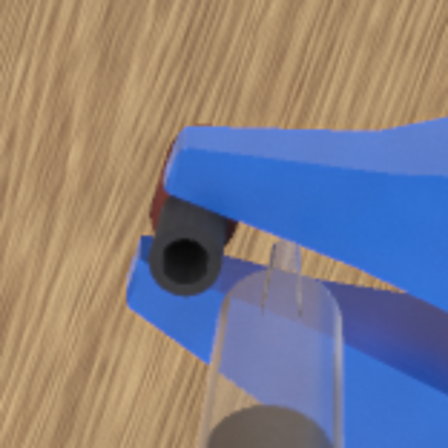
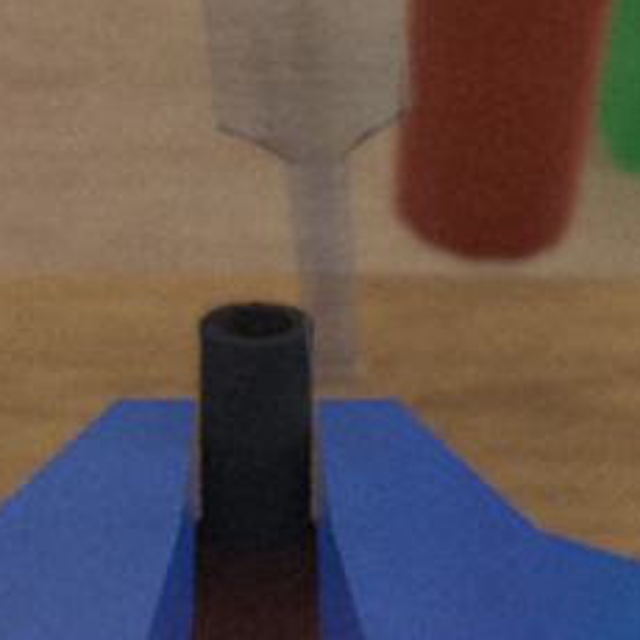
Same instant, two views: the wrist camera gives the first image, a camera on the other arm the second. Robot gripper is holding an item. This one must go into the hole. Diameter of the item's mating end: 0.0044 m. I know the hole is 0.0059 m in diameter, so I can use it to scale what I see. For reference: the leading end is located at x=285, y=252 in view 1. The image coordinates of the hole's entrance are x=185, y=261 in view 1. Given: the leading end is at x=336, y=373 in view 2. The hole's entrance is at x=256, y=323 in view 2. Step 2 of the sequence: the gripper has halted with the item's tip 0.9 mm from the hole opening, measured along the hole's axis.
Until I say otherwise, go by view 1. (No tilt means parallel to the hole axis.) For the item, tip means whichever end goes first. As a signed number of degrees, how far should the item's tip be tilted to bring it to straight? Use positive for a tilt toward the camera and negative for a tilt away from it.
-5°

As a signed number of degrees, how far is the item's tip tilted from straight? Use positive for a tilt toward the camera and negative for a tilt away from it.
+5°

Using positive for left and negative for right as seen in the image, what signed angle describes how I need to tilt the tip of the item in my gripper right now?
2°

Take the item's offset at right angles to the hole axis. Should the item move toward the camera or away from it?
away
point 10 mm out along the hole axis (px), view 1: x=179, y=291
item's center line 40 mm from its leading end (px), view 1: x=271, y=434
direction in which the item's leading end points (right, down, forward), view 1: [0.06, -0.28, 0.96]
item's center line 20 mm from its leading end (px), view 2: x=310, y=91
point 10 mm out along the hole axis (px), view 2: x=256, y=197
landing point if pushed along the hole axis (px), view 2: x=336, y=385
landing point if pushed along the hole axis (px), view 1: x=285, y=250

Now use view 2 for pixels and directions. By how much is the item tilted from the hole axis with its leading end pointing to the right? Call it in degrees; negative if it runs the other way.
6

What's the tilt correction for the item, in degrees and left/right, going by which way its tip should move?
6° left
